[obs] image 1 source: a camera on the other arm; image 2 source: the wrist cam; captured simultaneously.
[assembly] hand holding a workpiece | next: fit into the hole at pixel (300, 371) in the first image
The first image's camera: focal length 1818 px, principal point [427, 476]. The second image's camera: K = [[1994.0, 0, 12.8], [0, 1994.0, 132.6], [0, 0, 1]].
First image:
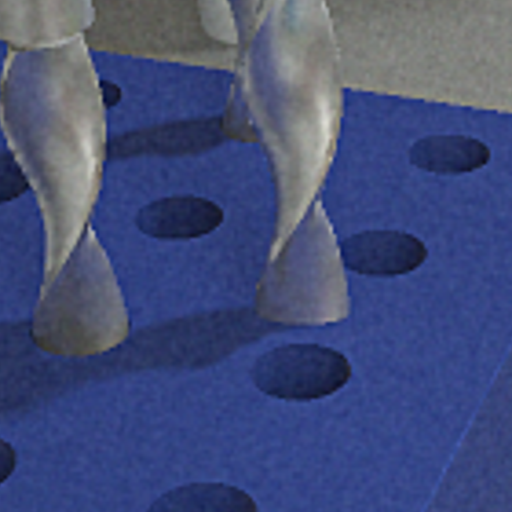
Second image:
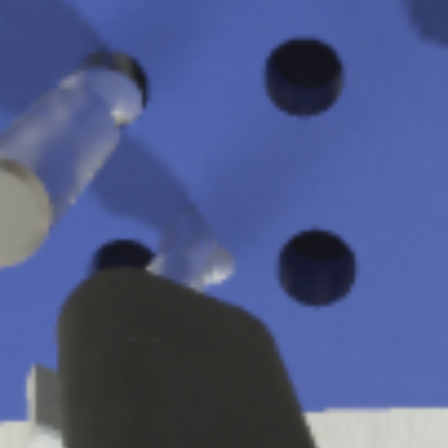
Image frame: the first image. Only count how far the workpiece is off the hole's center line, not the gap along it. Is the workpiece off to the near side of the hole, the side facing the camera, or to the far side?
far
